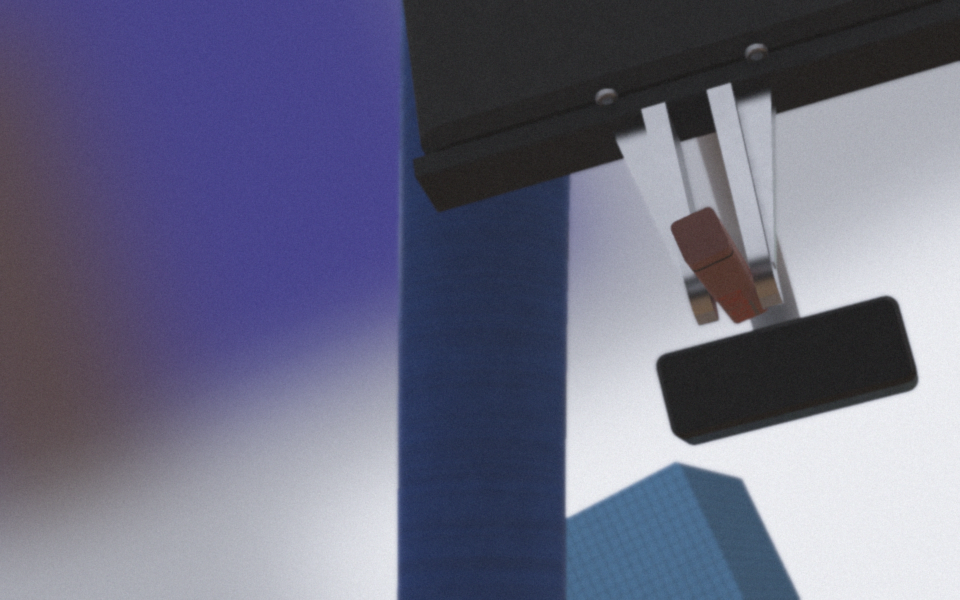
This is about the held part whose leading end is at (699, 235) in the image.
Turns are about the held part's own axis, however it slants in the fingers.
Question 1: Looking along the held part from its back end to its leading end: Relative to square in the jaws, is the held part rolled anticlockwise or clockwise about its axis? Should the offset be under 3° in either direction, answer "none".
Clockwise
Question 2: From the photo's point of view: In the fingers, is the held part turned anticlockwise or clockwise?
Anticlockwise
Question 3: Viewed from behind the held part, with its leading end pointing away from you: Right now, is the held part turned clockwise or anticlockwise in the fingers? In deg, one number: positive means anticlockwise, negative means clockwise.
-10
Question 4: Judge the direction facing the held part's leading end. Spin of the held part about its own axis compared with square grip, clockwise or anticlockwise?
Anticlockwise
